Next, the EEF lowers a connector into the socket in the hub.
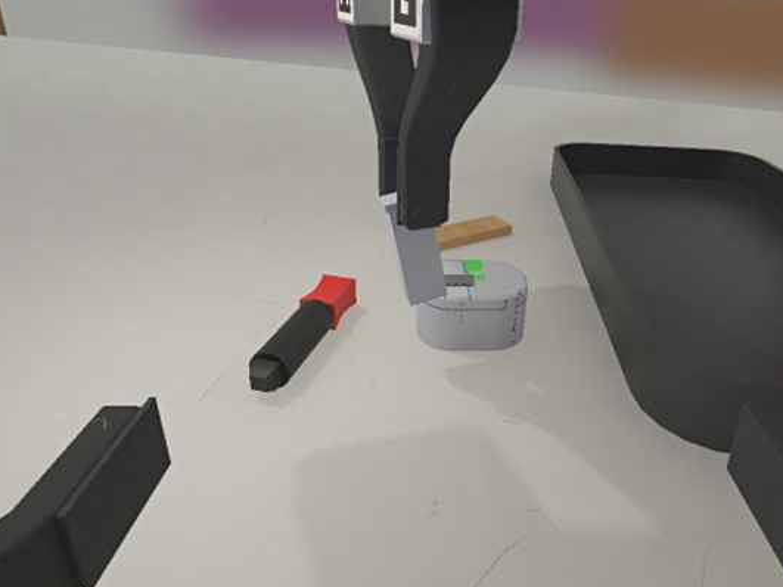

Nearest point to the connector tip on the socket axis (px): (456, 268)
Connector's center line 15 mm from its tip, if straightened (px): (426, 244)
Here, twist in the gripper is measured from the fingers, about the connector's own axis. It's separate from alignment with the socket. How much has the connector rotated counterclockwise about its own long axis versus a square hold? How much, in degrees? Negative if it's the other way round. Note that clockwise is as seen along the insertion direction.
-6
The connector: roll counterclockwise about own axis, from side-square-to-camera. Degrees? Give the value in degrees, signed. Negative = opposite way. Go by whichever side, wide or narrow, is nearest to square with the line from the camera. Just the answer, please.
9
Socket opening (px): (456, 280)
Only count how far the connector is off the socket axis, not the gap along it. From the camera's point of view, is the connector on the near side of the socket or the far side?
The near side.
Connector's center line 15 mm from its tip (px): (415, 245)
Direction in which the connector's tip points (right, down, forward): [0.15, 0.90, 0.40]
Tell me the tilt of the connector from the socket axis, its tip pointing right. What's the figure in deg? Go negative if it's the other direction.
11
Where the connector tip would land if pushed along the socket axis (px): (425, 307)
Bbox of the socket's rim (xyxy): [437, 274, 476, 287]
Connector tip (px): (425, 295)
